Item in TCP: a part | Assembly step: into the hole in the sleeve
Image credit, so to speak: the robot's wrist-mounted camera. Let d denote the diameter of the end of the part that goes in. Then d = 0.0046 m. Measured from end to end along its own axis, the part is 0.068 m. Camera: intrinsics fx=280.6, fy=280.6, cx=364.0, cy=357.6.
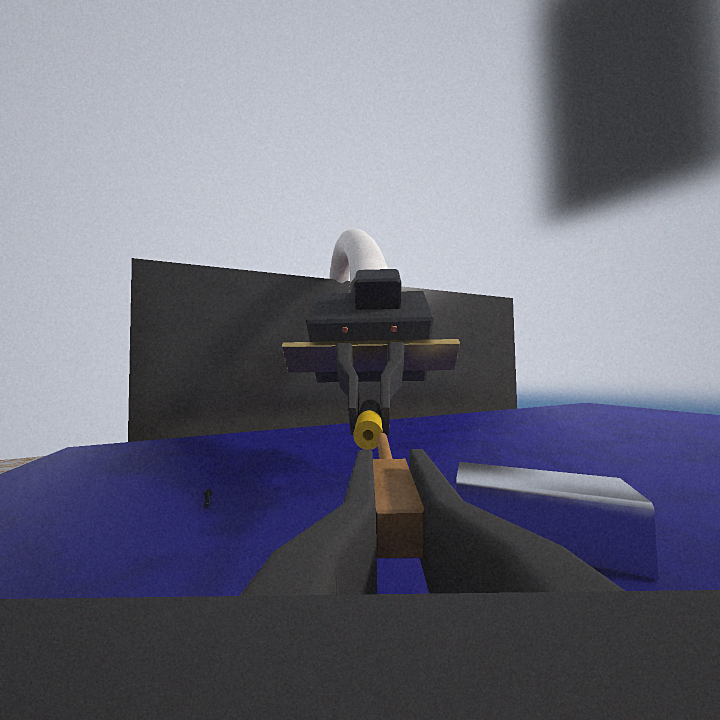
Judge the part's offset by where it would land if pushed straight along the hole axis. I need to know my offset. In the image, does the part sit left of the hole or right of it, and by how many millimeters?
Right of it, 6 mm

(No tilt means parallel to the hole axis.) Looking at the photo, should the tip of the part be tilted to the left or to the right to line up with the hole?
To the right.
